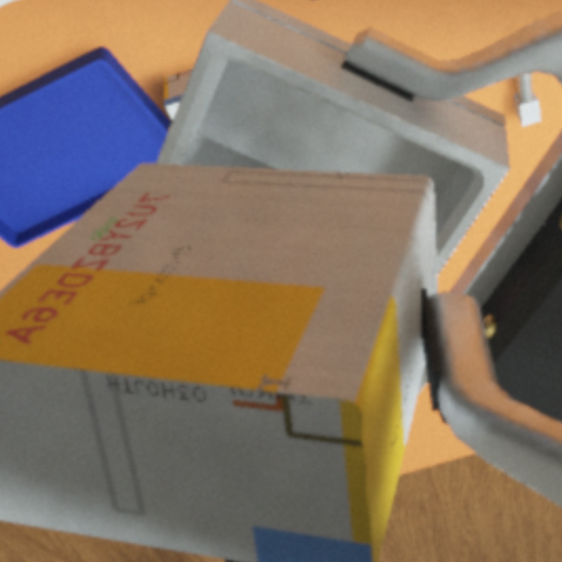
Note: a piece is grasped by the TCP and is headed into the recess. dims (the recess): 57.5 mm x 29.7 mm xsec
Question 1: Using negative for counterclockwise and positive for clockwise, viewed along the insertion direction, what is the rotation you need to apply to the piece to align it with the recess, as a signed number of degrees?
+29.4°
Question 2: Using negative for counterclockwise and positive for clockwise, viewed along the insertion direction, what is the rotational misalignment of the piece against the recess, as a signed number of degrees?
-29.4°
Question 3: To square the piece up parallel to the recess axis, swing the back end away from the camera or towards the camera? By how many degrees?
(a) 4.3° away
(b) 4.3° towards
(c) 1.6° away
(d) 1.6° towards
a
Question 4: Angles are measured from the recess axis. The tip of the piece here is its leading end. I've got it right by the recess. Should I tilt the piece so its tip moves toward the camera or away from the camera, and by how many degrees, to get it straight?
Tip toward the camera, 4.3°
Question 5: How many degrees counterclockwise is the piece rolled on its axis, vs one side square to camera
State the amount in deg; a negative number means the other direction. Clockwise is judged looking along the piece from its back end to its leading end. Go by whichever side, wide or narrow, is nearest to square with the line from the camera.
32.5
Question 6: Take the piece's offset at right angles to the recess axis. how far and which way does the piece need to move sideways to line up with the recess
3.6 mm right
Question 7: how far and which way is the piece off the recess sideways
3.6 mm left
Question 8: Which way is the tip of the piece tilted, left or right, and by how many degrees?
Right, 8.1 degrees
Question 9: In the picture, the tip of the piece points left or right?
right
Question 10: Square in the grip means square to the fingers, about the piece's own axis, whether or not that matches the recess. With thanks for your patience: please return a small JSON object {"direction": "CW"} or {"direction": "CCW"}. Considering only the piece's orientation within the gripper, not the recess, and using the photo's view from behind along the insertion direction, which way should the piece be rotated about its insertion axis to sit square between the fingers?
{"direction": "CW"}
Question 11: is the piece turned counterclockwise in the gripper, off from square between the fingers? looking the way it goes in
yes
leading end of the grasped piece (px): (285, 236)
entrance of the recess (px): (324, 173)
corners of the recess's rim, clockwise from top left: (220, 60), (479, 177), (415, 274), (175, 170)
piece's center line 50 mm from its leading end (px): (159, 443)
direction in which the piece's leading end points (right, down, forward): [0.23, -0.36, 0.90]
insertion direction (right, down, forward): [0.11, -0.47, 0.87]
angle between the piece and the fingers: 17.1°
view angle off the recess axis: 34.9°
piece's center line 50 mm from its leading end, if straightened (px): (207, 481)
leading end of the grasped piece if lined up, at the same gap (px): (303, 246)
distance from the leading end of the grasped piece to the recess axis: 3.8 mm
